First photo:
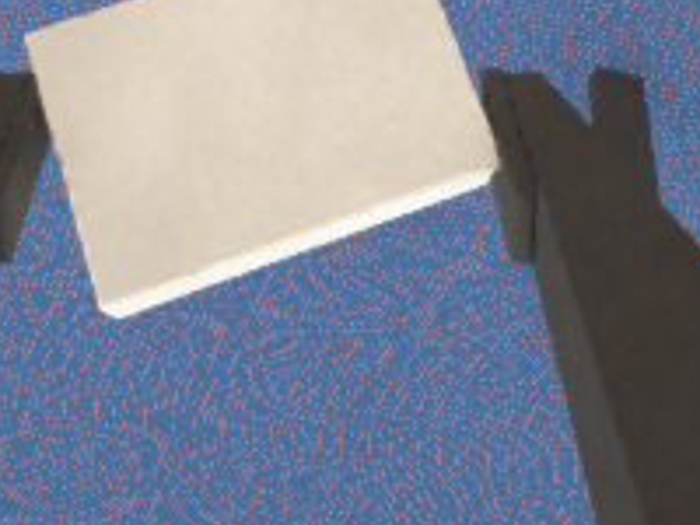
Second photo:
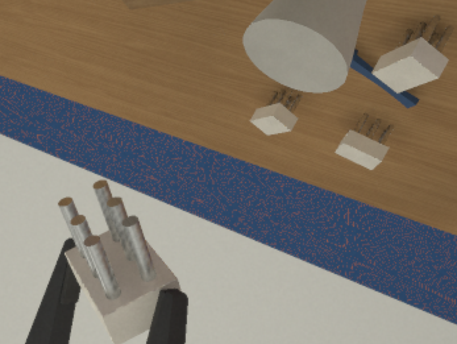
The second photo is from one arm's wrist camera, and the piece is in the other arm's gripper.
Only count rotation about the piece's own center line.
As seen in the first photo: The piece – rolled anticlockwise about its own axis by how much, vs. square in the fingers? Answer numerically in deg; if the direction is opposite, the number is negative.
19.2
